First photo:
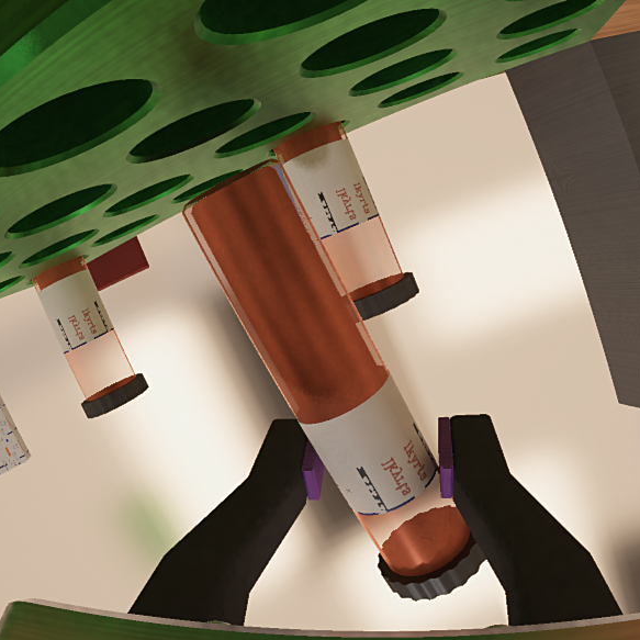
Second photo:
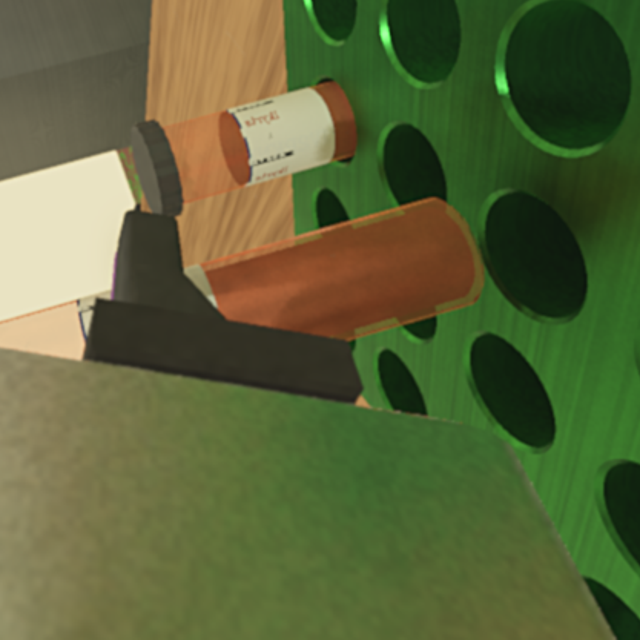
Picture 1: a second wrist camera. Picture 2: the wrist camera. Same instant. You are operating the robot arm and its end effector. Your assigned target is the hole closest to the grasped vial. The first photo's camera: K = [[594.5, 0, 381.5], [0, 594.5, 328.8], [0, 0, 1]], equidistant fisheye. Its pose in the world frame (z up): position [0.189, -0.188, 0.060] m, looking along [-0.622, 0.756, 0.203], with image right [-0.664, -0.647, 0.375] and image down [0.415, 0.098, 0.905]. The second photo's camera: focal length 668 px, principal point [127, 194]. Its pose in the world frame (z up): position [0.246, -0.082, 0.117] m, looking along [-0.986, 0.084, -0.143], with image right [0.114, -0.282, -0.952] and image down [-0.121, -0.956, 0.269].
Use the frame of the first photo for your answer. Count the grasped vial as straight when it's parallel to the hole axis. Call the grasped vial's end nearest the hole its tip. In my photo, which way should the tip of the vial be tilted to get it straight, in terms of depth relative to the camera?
Away from the camera

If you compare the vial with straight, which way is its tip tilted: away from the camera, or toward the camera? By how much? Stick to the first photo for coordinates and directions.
Toward the camera, 3.7 degrees

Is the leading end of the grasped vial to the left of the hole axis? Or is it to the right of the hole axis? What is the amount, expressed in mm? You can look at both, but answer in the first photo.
2 mm right

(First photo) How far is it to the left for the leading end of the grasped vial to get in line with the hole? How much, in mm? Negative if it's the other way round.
+2

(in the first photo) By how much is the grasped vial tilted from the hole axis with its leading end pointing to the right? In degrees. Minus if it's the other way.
-5.0

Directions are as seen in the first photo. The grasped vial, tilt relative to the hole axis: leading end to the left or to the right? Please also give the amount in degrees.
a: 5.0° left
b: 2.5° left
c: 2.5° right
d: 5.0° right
a

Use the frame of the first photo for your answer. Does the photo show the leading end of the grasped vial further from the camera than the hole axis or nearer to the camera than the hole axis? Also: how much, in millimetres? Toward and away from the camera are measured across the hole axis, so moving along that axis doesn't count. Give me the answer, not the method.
6 mm further

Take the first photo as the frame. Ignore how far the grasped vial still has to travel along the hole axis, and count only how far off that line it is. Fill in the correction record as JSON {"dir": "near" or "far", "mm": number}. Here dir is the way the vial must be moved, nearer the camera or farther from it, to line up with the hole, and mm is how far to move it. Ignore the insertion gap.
{"dir": "near", "mm": 6}

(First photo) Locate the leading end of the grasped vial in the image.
[228, 182]

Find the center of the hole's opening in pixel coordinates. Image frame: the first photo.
[194, 132]

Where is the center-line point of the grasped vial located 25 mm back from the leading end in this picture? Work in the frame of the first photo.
[293, 304]

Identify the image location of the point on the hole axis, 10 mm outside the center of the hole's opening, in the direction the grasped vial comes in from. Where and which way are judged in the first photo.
[215, 185]

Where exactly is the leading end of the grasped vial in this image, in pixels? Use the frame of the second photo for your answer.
[453, 249]

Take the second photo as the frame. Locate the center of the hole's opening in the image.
[527, 256]

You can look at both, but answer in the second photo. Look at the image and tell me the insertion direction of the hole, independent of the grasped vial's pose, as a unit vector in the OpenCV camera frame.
[0.95, -0.27, 0.14]

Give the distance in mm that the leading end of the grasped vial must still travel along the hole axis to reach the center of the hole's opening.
9 mm

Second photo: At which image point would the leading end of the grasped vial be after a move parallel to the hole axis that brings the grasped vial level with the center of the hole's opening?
[499, 234]

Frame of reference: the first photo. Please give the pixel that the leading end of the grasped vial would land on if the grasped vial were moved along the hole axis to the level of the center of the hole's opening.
[208, 134]

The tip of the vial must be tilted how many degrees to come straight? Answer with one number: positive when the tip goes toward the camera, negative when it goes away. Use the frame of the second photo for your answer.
-6.0°

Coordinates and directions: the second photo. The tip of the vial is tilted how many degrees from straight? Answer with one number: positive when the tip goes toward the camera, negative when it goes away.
+6.0°

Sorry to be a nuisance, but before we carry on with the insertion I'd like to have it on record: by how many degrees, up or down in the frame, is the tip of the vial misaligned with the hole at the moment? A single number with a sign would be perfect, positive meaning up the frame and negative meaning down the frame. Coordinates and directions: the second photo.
-1.6°

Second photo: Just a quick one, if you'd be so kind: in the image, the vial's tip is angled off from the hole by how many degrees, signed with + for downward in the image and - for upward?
+1.6°
